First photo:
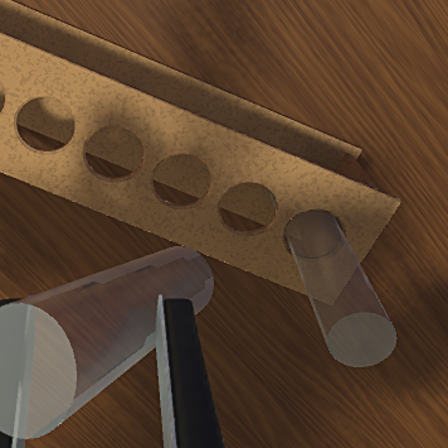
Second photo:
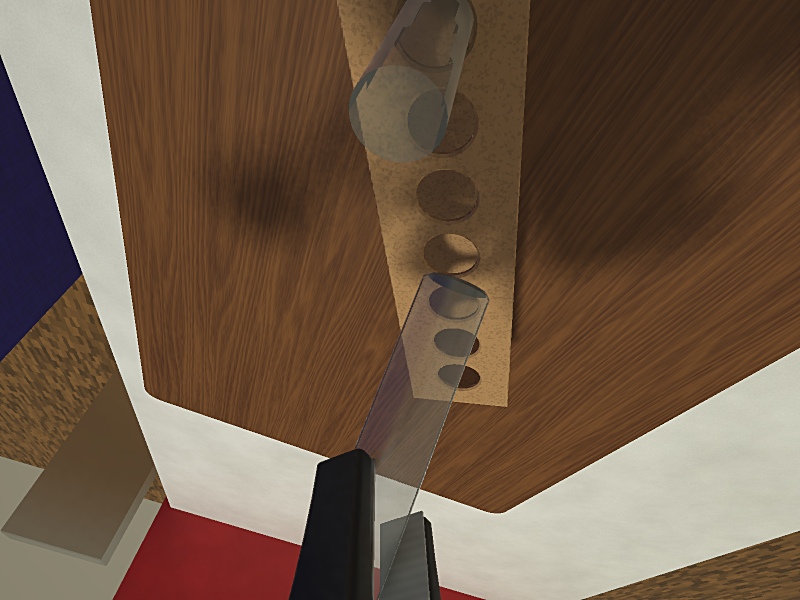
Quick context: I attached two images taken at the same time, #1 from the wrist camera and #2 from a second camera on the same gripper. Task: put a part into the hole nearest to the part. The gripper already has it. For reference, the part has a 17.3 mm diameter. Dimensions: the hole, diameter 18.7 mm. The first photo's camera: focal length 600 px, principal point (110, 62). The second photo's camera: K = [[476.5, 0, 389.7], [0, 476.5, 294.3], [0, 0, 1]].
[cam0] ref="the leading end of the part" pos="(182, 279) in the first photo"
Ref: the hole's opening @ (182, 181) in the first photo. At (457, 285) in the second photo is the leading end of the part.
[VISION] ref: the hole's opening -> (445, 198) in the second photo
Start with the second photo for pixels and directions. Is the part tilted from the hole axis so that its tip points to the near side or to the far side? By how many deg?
near side, 33°
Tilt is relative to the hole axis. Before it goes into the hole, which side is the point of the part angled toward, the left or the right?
It's angled toward the right.
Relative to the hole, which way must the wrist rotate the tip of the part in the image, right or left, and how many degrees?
Left, 11 degrees
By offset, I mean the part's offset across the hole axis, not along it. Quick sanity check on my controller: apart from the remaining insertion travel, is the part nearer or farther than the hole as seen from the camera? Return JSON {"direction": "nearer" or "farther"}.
{"direction": "nearer"}
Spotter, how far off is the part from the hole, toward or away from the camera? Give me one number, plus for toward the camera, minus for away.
+2 mm
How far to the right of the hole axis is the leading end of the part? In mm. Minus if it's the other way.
7
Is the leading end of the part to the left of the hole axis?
no
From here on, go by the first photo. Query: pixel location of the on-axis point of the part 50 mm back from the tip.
(109, 319)
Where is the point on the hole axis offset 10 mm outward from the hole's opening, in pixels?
(184, 198)
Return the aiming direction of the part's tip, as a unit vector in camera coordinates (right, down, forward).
[0.38, 0.18, 0.91]
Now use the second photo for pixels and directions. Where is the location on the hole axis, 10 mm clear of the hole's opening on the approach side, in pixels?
(441, 217)
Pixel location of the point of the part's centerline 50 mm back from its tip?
(380, 483)
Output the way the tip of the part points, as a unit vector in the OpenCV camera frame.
[0.37, -0.92, 0.15]
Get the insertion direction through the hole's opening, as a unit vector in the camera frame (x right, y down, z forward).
[0.20, -0.71, 0.67]
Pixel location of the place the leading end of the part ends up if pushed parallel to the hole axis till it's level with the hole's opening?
(470, 195)
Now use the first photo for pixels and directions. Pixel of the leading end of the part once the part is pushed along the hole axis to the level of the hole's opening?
(175, 201)
